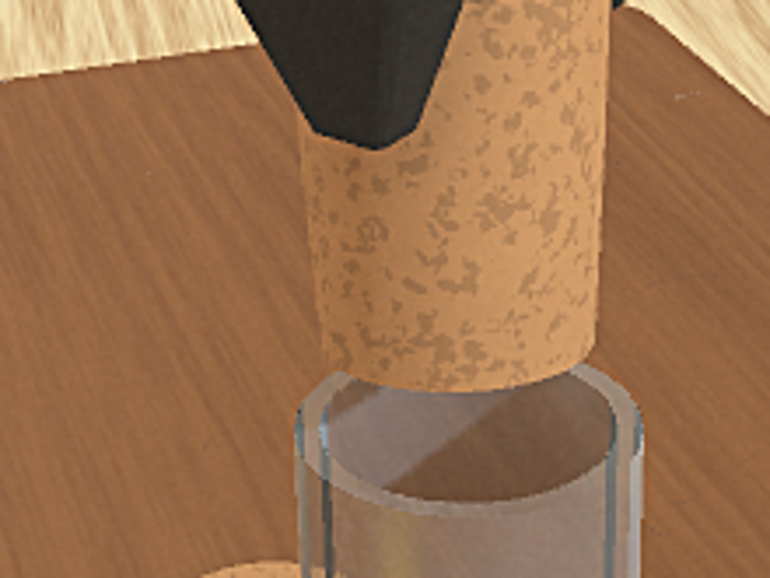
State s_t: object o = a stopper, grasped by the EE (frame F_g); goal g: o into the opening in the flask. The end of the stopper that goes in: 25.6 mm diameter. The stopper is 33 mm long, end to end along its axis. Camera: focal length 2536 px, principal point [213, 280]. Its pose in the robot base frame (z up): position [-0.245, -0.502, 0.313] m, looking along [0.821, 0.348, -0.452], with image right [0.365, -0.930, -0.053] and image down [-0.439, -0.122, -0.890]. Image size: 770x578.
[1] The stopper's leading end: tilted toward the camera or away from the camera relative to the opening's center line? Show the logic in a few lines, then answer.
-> If it were straight, the stopper would be seen about 62° from end-on
It's seen about 68° from end-on
Its upper end leans 68 - 62 = 6° away from the camera, so its leading end points toward the camera
Answer: Toward
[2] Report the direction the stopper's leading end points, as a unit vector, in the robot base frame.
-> [-0.11, -0.05, -0.99]
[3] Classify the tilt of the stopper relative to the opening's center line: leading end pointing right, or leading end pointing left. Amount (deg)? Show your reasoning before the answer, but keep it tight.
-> Leading end at [457, 339]
20 mm back along its center line: [450, 119]
If it were straight, that would be at [455, 128]
The difference has a component of 4.7 px left
At about 11.95 px/mm, that's 4.7 / 11.95 = 0.4 mm
Its upper end leans asin(0.4 / 20) = 1° that way, so its leading end points right
Answer: Right, 1°
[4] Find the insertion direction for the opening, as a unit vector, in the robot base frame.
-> [0.00, 0.00, -1.00]
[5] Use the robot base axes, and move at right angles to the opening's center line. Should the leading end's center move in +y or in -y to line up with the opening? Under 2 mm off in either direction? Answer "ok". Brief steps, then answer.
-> Move right ≈ 0.8 mm, along [0.29, -0.96, 0.00]
Move away from the camera ≈ 1.2 mm, along [0.96, 0.29, 0.00]
y: 0.8 × -0.96 + 1.2 × 0.29 = -0.4 mm
Answer: ok
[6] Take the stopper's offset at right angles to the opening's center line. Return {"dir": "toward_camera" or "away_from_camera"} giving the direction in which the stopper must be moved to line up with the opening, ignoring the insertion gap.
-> {"dir": "away_from_camera"}
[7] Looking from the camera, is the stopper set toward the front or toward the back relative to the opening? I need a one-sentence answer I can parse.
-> It is set toward the front.
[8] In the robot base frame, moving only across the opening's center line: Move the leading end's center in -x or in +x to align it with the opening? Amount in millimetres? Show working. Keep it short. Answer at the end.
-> Move right ≈ 0.8 mm, along [0.29, -0.96, 0.00]
Move away from the camera ≈ 1.2 mm, along [0.96, 0.29, 0.00]
x: 0.8 × 0.29 + 1.2 × 0.96 = 1.4 mm
Answer: +x, 1.4 mm
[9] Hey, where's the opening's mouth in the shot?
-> [467, 424]
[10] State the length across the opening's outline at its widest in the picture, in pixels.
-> 297 px
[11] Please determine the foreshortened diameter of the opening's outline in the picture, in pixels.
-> 150 px
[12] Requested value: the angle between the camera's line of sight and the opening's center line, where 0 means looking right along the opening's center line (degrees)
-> 60°
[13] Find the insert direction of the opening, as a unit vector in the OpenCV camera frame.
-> [0.05, 0.89, 0.45]
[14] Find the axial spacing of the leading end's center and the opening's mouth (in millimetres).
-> 9.3 mm
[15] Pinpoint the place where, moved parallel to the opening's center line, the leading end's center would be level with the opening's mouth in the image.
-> [458, 431]
